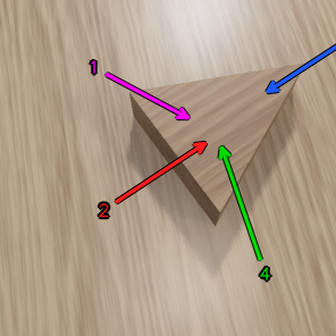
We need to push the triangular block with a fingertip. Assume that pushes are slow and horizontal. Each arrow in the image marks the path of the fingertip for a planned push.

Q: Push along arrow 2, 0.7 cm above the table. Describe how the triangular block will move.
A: It slides along with almost no turn.
